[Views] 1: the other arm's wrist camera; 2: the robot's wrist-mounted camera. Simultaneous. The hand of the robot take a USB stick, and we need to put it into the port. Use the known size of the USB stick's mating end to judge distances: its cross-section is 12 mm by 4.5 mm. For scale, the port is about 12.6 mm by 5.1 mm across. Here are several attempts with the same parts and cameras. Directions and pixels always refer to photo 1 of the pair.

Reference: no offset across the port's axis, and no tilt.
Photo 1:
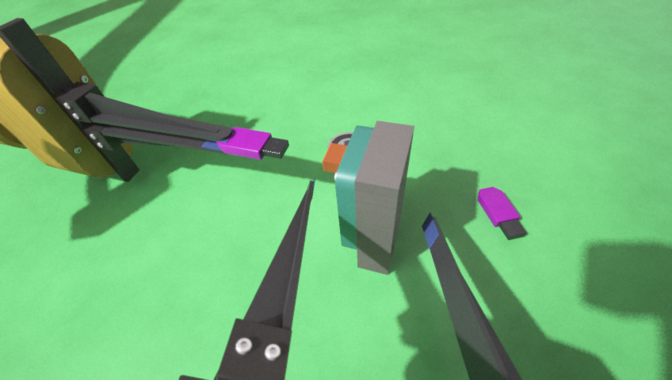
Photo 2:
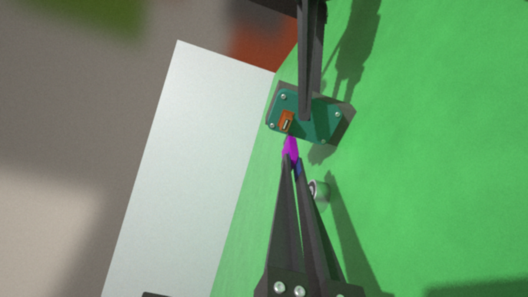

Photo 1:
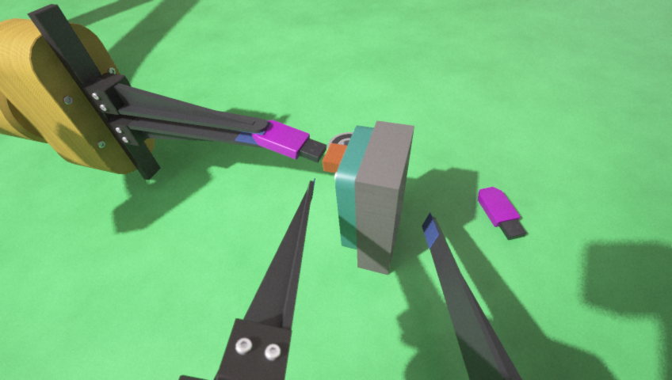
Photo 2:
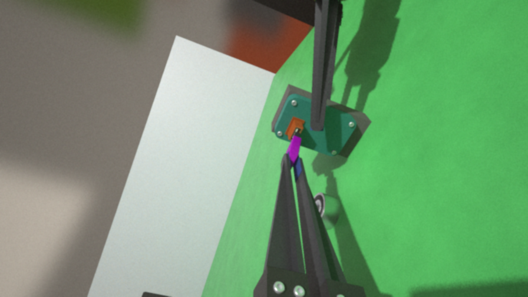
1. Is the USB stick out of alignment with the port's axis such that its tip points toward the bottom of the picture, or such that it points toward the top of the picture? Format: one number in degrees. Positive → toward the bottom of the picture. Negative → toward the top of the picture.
11
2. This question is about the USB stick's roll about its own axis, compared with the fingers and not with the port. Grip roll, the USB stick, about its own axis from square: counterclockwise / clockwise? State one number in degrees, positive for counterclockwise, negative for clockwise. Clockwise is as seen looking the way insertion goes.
0
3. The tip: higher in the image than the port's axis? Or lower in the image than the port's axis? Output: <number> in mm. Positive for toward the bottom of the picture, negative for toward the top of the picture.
-1.2
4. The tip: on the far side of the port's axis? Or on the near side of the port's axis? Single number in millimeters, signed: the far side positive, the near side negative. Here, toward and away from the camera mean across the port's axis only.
1.3
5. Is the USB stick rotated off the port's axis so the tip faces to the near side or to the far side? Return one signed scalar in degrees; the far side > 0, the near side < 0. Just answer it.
4
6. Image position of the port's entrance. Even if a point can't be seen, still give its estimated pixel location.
(326, 156)

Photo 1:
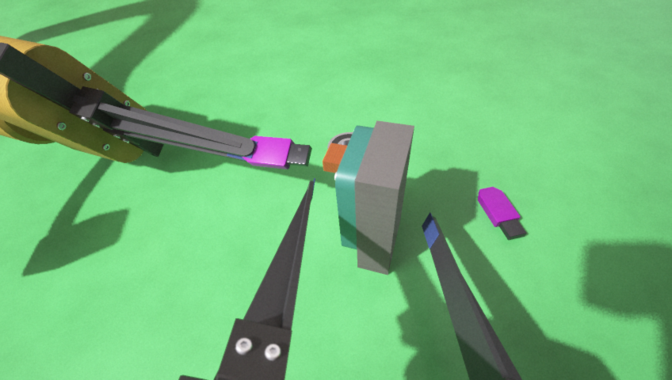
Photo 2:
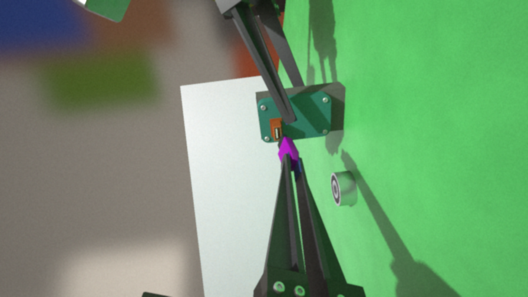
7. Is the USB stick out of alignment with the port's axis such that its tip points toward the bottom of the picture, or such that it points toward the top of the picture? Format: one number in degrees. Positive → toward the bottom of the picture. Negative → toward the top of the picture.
-4
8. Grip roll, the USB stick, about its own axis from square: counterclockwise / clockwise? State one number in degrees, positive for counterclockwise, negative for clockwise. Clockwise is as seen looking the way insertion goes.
0
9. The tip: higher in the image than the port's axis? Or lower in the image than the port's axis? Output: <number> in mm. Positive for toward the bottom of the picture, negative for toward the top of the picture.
1.4
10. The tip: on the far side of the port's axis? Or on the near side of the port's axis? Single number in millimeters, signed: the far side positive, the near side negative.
2.2
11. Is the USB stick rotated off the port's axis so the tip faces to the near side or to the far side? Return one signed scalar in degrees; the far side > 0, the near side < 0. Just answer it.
-3
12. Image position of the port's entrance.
(326, 156)

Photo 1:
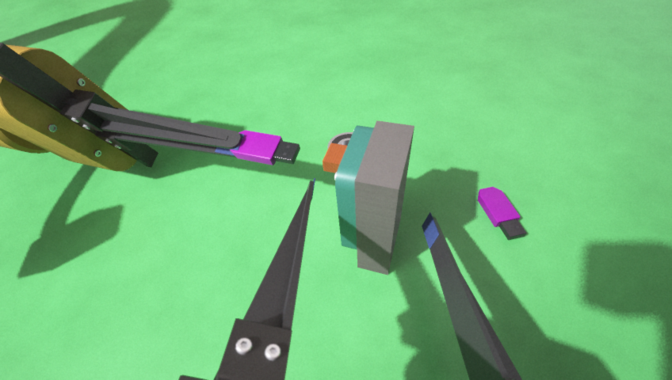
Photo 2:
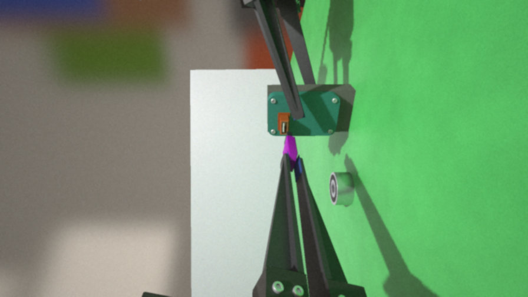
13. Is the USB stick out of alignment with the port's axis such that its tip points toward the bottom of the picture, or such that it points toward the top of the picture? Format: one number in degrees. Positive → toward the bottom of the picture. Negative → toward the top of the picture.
0
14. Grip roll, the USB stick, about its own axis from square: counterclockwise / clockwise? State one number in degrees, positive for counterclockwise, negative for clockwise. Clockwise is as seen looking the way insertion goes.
8
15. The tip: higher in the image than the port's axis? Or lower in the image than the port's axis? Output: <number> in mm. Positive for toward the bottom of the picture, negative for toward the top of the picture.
1.6
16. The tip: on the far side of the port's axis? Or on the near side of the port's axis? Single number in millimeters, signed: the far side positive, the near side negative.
1.4
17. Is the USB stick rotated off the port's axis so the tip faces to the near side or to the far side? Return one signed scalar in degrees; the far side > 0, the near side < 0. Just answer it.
0
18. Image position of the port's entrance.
(326, 156)

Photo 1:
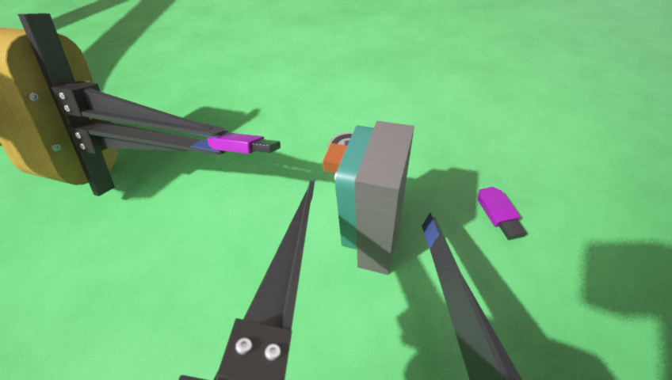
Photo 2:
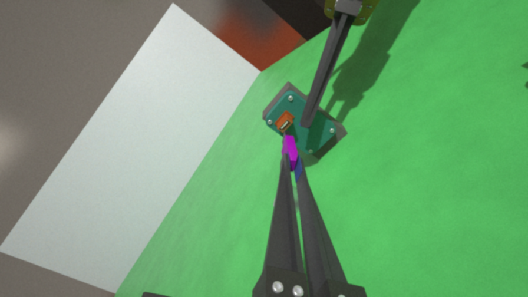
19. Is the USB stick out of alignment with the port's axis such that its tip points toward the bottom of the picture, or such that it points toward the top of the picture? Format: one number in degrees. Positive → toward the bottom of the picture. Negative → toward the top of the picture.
-3
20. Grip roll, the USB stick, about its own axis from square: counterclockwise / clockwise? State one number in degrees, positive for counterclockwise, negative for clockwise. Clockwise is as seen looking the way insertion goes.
9
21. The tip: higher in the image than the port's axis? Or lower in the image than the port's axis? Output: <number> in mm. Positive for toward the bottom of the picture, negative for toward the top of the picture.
-0.5
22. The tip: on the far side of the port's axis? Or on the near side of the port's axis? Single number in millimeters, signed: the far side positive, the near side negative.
-4.5
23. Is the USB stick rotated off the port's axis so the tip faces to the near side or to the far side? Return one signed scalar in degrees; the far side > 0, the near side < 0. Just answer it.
-3
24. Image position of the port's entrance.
(326, 156)
